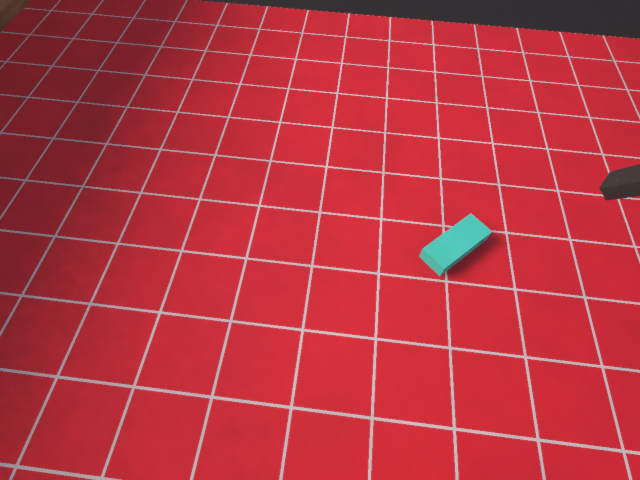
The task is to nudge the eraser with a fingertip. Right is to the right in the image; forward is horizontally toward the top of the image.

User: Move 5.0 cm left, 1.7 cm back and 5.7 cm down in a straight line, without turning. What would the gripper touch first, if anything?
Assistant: Nothing
